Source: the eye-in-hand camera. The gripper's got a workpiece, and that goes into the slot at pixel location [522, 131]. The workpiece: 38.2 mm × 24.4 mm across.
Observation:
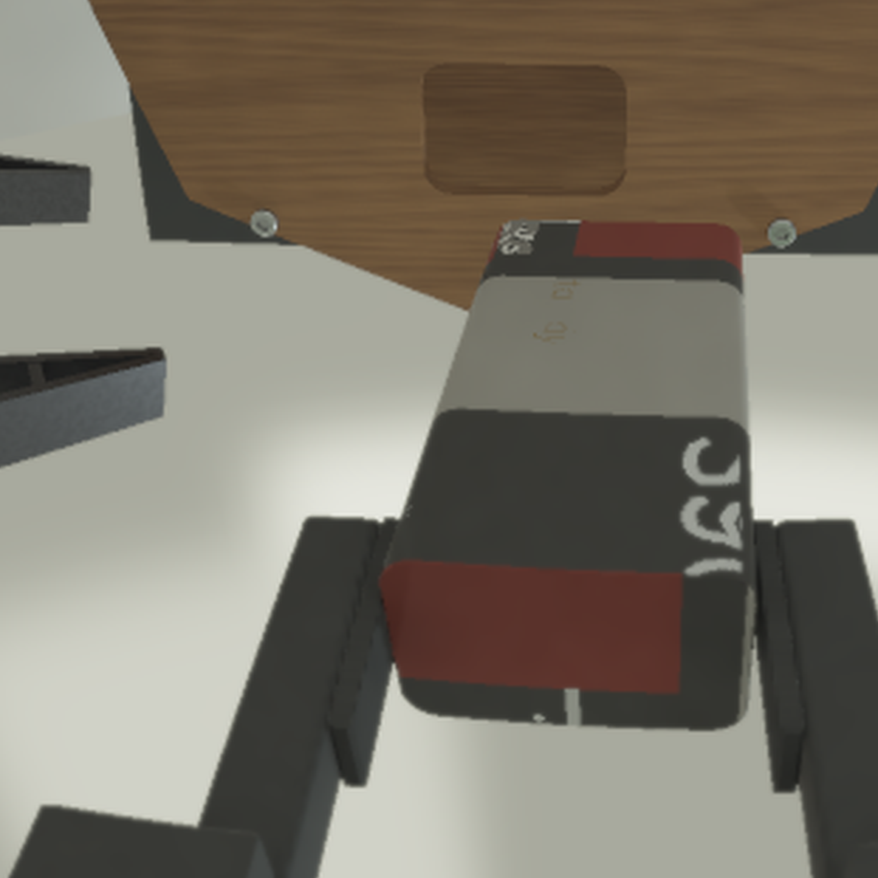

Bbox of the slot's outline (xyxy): [417, 63, 627, 197]
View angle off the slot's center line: 21°

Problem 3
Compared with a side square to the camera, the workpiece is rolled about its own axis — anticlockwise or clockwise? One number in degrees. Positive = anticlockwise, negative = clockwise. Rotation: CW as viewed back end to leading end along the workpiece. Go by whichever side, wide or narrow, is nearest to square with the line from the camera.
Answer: 8

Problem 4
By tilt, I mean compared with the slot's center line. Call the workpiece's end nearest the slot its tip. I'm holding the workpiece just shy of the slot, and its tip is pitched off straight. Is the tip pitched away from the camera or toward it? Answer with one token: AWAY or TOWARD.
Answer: TOWARD

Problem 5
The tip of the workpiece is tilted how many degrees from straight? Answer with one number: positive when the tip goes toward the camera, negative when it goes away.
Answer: +3°

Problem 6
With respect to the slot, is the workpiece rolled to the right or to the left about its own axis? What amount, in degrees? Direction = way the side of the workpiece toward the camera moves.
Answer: Left, 1°
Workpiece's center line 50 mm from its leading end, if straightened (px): (613, 480)
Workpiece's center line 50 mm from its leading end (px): (590, 492)
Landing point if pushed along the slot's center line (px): (622, 150)
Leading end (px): (618, 290)
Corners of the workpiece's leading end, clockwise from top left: (494, 218), (742, 223), (737, 358), (503, 351)
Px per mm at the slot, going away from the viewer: 4.6
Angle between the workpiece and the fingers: 4°
